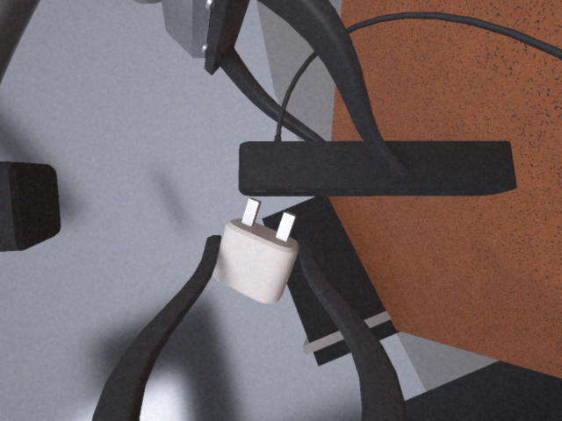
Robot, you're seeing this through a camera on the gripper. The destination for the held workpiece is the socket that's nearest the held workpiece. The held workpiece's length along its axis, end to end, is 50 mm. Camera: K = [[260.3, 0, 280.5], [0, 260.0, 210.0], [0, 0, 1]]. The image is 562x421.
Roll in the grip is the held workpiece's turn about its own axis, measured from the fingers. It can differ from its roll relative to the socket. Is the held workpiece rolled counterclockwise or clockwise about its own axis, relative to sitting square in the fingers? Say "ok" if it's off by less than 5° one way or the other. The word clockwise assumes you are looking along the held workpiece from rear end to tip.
counterclockwise

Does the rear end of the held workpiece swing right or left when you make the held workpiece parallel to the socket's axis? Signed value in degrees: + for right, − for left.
+18

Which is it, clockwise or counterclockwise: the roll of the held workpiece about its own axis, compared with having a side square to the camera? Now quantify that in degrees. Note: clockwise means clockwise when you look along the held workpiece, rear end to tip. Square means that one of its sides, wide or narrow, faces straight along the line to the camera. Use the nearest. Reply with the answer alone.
counterclockwise, 17°

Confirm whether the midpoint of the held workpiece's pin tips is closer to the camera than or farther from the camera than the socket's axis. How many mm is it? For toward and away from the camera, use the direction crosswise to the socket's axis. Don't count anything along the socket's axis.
Unclear from this view: somewhere between 8 mm farther and 18 mm farther. A closer look or another angle would help.

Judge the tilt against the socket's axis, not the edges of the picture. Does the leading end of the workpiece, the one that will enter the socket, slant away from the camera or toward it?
toward

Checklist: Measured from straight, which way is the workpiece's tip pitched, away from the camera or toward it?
The tip is pitched 22° toward the camera.

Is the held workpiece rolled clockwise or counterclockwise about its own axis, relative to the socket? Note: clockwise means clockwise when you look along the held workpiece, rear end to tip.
counterclockwise
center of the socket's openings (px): (278, 190)
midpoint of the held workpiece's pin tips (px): (272, 206)
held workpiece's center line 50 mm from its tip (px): (246, 284)
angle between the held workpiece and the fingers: 65°
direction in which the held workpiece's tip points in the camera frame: [0.31, -0.93, -0.20]
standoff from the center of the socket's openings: 7 mm
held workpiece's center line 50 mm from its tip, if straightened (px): (272, 299)
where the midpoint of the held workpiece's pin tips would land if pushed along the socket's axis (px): (272, 195)
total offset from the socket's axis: 10 mm
